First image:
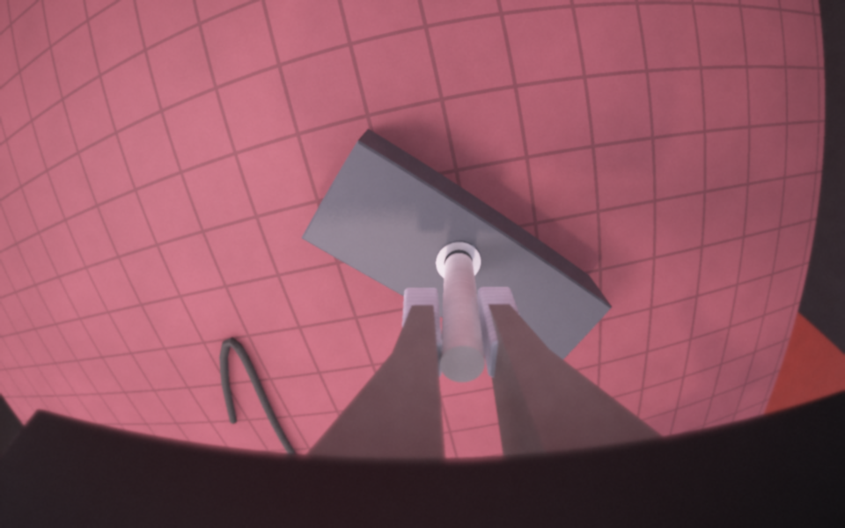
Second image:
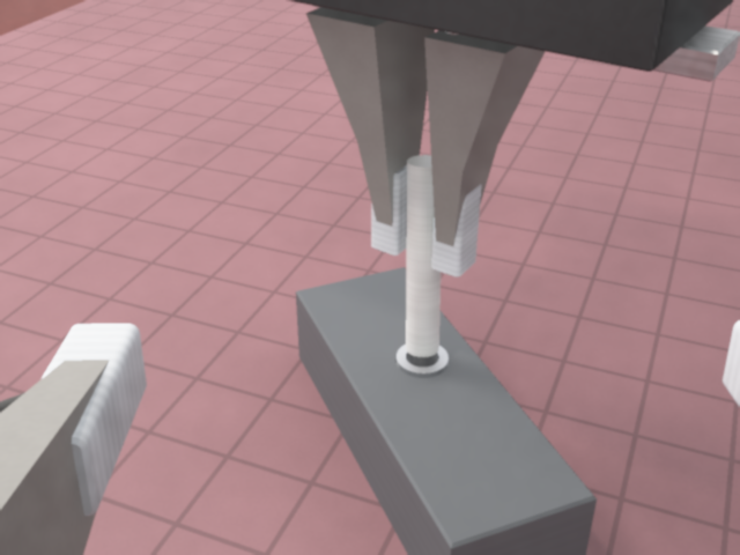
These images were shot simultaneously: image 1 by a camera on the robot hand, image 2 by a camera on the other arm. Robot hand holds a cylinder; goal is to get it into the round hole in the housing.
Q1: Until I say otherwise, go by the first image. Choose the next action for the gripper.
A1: Tilt the cylinder's tail end 3.0° right and 5.3° farther from the camera, pivoting on its leading end. Then slide it straight in.
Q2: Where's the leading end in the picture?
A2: (458, 266)
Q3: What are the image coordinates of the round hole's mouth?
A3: (458, 262)
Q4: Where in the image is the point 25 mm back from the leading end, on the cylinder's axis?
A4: (460, 300)
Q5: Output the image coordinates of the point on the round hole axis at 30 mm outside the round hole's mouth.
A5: (467, 310)
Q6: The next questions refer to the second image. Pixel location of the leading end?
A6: (422, 348)
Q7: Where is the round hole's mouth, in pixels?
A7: (422, 356)
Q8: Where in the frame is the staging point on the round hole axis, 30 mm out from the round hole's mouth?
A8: (425, 268)
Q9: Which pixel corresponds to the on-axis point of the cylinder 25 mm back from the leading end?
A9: (423, 269)
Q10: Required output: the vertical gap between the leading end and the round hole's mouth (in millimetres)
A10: 3
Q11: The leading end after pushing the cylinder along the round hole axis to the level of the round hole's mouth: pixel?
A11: (422, 356)
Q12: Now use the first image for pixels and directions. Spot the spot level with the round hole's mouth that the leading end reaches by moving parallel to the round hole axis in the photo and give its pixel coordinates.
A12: (458, 262)
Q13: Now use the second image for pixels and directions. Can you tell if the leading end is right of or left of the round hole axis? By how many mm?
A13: 0 mm
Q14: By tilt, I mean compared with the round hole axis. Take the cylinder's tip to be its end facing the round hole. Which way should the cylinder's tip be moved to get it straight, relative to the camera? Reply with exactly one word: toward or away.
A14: away
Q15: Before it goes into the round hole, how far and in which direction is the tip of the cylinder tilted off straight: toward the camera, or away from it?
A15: 6.0° toward the camera
